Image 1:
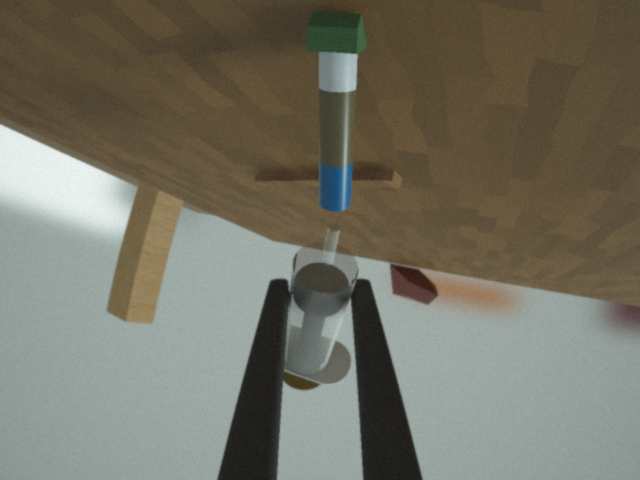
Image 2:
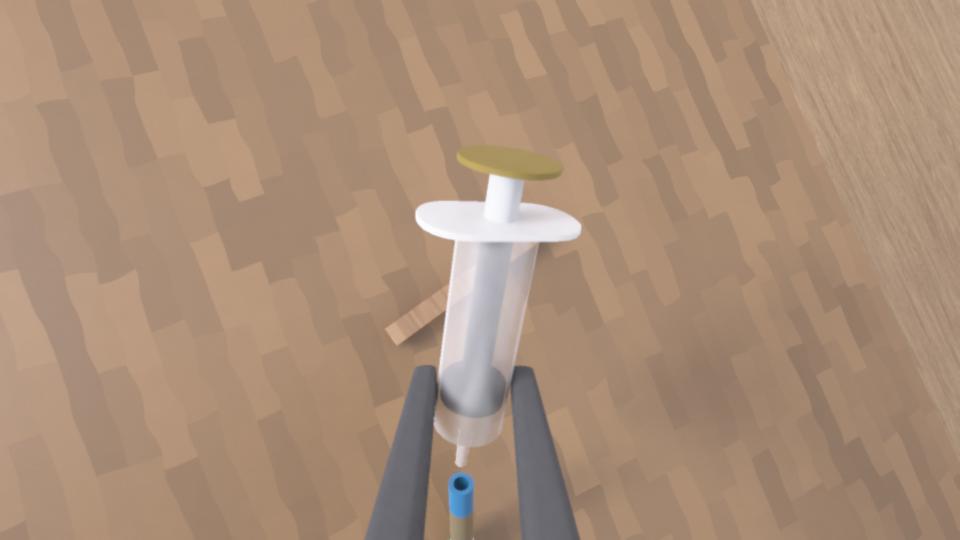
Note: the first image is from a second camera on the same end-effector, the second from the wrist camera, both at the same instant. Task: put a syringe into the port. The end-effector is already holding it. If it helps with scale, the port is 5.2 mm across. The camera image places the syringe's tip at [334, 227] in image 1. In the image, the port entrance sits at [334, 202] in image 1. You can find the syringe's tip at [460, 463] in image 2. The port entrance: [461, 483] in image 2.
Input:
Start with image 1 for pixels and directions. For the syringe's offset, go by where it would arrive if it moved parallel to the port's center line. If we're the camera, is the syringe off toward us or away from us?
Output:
away from us
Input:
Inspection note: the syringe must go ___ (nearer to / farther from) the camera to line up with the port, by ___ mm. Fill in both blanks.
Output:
Nearer to, 1 mm
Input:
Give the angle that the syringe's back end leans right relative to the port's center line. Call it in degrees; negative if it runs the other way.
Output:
-8
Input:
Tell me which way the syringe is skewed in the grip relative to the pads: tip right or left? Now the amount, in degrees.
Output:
right, 7°
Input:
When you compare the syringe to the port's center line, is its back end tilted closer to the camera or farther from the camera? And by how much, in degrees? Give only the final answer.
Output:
farther, 8°
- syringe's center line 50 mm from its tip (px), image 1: [314, 318]
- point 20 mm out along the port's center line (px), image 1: [333, 259]
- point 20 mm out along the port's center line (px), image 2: [460, 444]
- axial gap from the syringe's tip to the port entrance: 9 mm
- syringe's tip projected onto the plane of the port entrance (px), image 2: [460, 480]
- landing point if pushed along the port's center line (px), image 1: [334, 200]
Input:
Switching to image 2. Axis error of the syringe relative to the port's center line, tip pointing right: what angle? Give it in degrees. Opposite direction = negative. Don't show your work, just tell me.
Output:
-7
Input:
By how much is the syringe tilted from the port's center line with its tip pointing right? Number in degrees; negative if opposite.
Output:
-7
